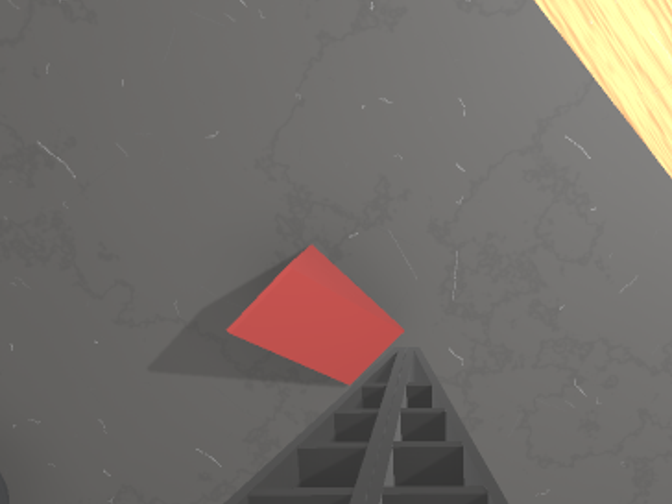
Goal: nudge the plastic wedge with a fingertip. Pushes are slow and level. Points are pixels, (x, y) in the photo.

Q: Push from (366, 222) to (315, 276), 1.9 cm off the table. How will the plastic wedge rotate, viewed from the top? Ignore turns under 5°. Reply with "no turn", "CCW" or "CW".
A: CCW
